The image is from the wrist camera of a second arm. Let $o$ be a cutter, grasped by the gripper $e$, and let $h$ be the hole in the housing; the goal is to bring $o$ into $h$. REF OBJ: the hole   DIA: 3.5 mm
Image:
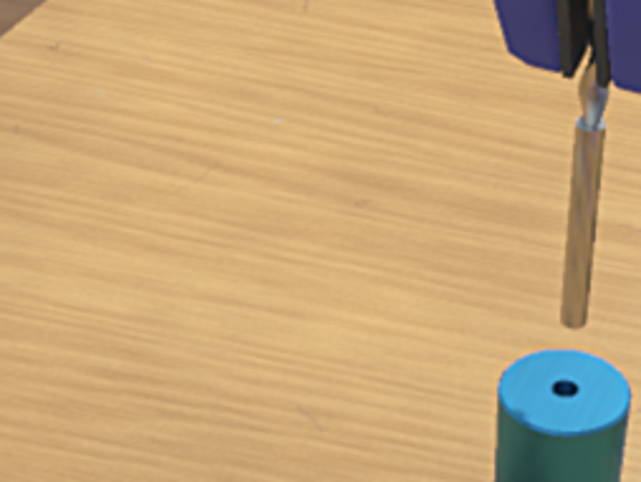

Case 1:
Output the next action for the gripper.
Move the cutter 0.002 m to the near side. Then push it straight in.
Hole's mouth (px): x=565, y=388
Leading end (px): x=573, y=322
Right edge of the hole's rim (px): x=579, y=390
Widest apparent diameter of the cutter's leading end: 27 px
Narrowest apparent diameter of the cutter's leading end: 17 px
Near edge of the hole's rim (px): x=564, y=397
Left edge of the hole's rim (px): x=550, y=387
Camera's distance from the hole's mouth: 16.3 cm
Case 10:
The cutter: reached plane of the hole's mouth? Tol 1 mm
No
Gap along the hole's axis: 0.009 m
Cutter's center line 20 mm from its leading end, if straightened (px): x=586, y=173
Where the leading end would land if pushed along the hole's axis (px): x=568, y=380
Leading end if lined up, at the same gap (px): x=570, y=330
